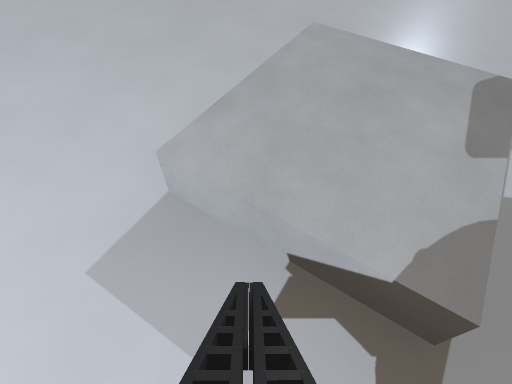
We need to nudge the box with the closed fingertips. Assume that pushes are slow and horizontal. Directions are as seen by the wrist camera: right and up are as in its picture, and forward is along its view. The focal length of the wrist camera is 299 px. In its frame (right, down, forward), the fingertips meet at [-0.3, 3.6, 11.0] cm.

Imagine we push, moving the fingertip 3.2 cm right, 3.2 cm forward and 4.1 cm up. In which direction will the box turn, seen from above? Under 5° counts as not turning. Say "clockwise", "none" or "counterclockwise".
none

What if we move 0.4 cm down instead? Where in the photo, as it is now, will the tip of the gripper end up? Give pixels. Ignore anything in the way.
[248, 302]

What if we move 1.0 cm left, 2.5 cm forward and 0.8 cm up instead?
[227, 253]
